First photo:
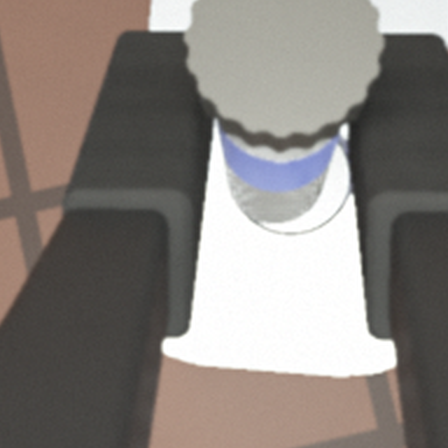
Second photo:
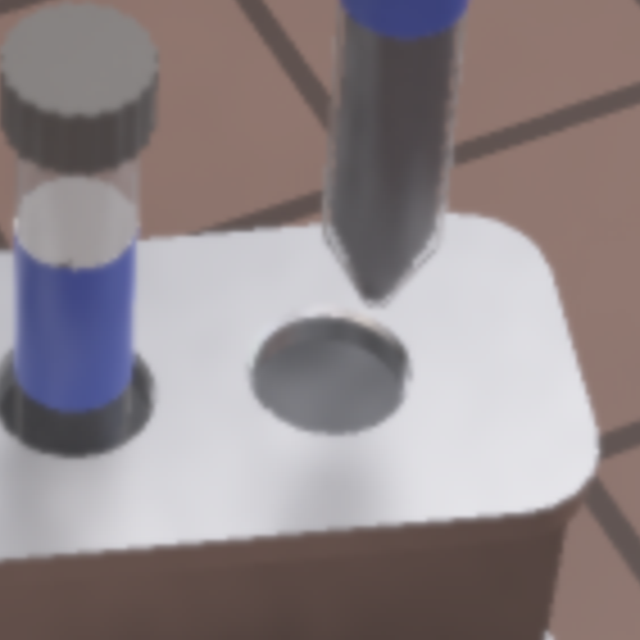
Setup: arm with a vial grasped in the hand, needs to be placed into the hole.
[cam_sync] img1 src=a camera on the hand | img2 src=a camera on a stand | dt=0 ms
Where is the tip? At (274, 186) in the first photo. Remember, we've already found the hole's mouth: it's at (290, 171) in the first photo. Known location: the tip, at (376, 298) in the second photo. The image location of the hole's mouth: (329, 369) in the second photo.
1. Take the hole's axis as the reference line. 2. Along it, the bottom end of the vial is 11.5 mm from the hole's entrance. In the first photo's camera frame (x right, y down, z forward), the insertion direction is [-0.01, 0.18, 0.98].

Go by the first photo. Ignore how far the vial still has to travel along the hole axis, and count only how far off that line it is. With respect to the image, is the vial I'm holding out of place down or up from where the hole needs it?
down

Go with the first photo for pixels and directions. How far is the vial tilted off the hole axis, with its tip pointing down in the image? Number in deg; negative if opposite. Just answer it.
+1

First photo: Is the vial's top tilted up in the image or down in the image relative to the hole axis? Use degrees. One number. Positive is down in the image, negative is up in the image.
-1

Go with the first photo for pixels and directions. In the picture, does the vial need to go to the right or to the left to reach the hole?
It needs to go to the right.

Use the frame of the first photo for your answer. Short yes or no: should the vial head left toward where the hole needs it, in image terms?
No

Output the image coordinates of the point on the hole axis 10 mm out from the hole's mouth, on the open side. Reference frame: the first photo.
(292, 161)

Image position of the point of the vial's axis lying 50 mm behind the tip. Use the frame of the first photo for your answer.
(279, 109)

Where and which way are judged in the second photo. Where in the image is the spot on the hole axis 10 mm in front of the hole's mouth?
(336, 297)

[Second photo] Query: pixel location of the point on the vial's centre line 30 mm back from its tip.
(397, 61)

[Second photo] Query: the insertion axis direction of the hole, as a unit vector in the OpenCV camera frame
[0.01, 0.70, 0.72]

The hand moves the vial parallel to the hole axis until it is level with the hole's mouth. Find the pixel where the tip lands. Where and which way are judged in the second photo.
(367, 381)

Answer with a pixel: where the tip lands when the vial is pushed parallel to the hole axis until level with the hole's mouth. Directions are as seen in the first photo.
(273, 197)

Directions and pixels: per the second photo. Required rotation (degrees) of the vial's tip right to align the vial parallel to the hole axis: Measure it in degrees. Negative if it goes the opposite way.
-1

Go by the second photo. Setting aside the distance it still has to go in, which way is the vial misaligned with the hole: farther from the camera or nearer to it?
Nearer

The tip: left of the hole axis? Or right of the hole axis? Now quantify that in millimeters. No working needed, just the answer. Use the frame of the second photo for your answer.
right, 4 mm

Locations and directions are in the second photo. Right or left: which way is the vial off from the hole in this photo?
It's off to the right.
